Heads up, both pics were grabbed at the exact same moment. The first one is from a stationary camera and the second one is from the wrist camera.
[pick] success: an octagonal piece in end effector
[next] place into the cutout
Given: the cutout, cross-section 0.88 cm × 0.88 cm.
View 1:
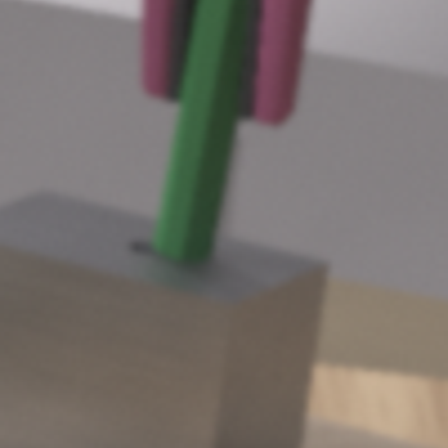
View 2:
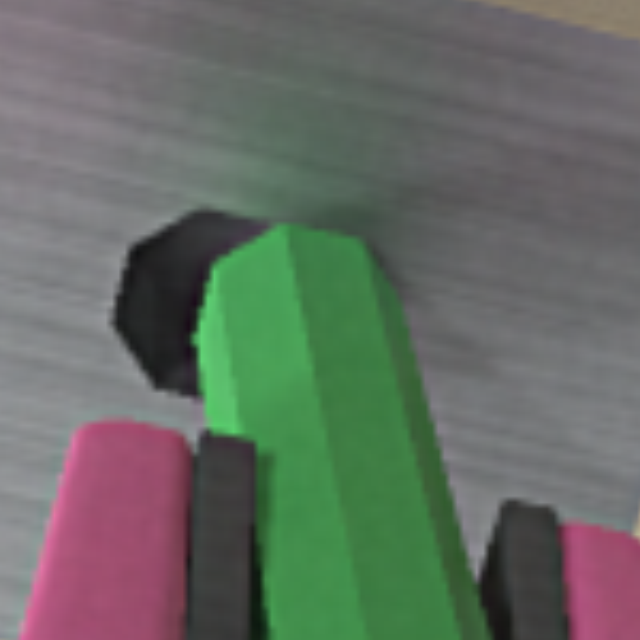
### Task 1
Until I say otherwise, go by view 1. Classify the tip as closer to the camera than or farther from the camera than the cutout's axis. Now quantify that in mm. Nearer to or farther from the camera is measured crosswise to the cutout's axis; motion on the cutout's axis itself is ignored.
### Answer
1.0 mm closer

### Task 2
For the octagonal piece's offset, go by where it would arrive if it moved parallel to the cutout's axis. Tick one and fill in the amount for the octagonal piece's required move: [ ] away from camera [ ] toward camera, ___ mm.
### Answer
Away from camera, 1.0 mm

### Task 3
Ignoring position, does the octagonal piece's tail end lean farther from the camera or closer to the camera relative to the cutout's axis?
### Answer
Closer

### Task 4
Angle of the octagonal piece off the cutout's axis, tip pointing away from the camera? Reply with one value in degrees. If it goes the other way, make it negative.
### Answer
2

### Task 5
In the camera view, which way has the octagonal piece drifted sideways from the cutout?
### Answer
To the right

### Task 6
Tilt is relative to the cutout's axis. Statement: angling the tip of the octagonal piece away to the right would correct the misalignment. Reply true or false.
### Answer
true

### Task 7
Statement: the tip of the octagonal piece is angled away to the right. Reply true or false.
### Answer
false

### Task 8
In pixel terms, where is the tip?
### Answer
(182, 251)

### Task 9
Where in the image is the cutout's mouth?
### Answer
(159, 249)

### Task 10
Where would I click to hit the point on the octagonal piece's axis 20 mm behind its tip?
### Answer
(207, 124)

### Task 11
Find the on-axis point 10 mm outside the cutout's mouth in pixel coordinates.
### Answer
(168, 185)

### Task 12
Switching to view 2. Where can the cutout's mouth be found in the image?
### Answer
(216, 308)

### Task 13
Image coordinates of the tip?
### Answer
(298, 319)

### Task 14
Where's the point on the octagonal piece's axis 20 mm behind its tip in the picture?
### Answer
(335, 505)

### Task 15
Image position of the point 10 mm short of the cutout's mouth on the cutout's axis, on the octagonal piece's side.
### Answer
(216, 391)

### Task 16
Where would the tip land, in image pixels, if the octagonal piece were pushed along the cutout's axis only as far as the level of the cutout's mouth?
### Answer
(298, 316)

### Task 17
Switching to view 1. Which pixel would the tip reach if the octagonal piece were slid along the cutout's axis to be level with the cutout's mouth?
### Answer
(182, 254)

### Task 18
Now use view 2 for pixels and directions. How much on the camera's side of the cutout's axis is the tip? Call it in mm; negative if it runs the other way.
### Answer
-0.5
